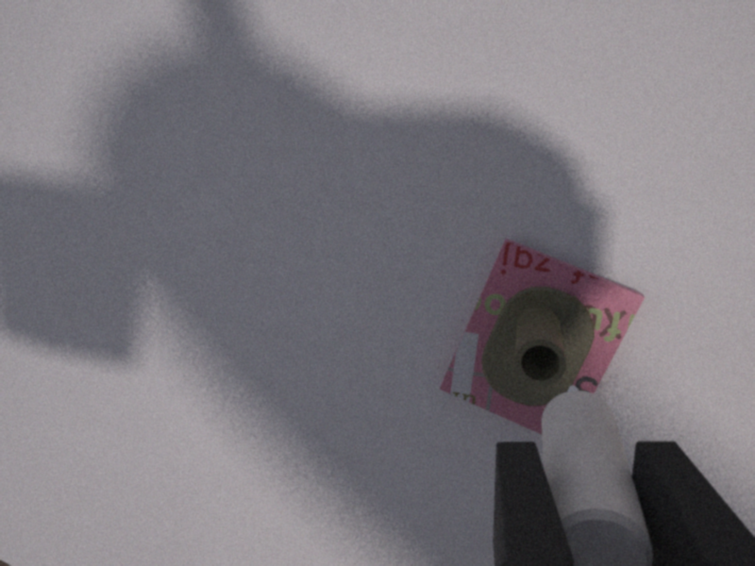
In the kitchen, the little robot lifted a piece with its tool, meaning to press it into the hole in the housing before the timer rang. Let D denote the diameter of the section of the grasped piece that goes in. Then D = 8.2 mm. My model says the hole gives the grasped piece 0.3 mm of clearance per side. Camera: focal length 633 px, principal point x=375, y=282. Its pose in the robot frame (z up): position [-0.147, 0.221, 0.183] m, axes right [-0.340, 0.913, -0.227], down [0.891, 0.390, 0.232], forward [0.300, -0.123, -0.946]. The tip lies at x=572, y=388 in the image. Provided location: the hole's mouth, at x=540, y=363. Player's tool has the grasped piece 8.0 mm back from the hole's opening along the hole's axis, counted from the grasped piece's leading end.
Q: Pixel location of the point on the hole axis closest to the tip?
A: x=540, y=375

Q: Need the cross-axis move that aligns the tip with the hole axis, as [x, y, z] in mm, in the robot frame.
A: [0.1, -7.5, 0.0]

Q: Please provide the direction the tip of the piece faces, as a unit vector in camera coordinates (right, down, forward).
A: [0.23, -0.25, 0.94]

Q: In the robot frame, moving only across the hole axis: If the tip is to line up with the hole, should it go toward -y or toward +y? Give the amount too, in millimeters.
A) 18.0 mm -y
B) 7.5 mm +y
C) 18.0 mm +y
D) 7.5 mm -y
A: D

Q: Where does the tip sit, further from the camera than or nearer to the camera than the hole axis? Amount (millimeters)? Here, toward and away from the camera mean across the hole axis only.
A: further, 3.7 mm

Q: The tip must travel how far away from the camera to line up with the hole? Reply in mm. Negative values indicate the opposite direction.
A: -3.7

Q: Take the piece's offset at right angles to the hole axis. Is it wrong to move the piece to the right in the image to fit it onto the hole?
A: Yes

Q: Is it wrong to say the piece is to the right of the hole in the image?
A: No

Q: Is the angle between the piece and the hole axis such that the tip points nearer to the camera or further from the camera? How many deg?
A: nearer, 1°

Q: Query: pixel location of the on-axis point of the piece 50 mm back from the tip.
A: x=594, y=524

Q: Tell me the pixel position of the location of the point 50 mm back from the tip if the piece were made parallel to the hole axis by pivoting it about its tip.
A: x=595, y=518

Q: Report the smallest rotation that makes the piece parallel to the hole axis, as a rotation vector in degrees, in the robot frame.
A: [0, -1, 0]

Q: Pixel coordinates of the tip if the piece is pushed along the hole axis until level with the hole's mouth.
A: x=570, y=375
